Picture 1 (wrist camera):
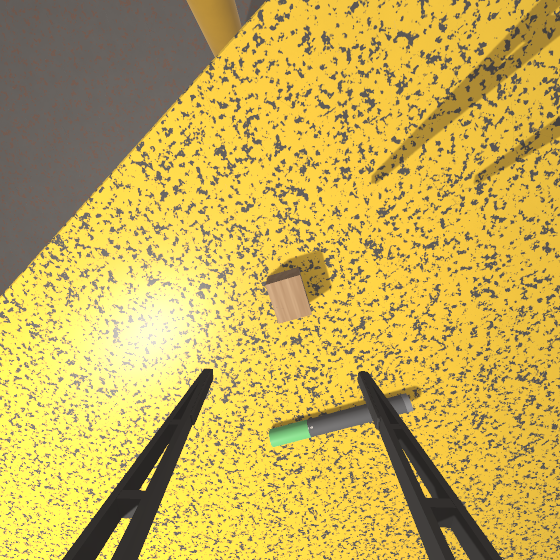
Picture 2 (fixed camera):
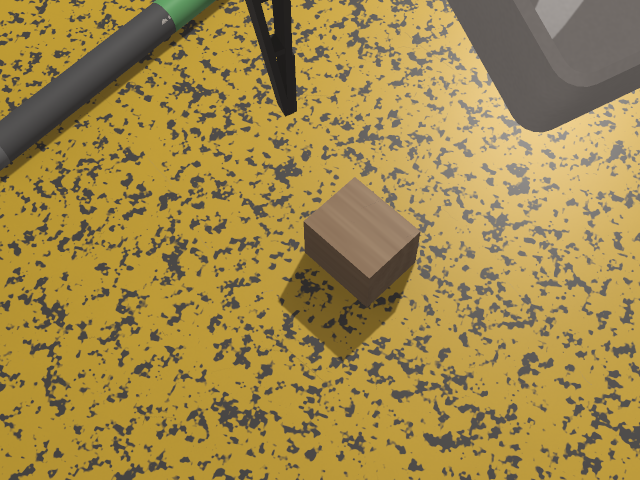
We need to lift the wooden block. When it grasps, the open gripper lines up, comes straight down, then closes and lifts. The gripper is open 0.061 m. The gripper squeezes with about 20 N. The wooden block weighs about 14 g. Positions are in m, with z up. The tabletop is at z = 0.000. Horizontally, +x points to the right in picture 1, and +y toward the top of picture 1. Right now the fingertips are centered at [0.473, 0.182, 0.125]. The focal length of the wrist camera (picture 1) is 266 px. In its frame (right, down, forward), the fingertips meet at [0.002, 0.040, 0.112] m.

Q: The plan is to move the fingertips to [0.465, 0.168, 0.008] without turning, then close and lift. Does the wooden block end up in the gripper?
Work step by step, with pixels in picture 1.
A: Open fingertips: [240, 302] and [311, 302]
Their height above the table: 0.008 m
Way in: clear.
The fingers overlap it by 0.018 m from their tips.
Width at the pads: 0.027 m
Once gripped, the pads press on it head-on.
Weight: about 14 g
Center of mass: [288, 294], 0.009 m horizontally from the middle of where it's gripped
The pads can hold that.
Answer: Yes.
